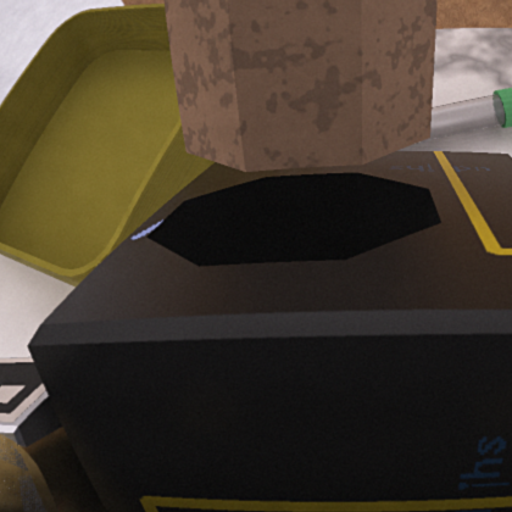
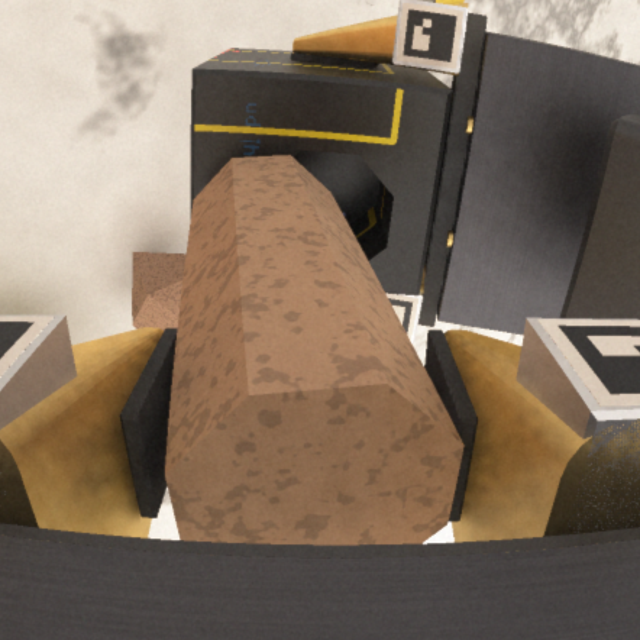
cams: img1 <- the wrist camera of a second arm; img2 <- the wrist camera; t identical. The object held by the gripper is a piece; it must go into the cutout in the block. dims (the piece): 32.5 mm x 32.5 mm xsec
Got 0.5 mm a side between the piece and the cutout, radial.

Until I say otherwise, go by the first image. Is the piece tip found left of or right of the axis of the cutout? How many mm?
right, 2 mm
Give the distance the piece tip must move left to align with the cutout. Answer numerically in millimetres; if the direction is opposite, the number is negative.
2
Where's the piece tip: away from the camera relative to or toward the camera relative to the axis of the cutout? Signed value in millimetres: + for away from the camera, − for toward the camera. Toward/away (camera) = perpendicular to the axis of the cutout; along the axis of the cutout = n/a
14
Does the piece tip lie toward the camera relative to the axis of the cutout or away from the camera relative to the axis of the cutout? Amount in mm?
away, 14 mm
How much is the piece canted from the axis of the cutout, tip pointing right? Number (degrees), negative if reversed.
0
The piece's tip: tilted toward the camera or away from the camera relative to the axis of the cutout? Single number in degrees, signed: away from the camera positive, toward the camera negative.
9
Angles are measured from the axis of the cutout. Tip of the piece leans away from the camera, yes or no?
Yes
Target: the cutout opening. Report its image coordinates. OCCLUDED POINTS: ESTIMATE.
(295, 207)
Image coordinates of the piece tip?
(308, 125)
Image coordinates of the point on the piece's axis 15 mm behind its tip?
(303, 23)
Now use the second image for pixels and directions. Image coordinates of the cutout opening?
(324, 216)
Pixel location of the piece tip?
(263, 222)
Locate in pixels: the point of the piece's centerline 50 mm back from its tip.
(283, 326)
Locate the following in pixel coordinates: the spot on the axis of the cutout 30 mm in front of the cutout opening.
(323, 267)
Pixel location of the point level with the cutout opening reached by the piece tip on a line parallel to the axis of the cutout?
(266, 211)
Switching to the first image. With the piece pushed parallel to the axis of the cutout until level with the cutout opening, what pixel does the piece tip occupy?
(311, 177)
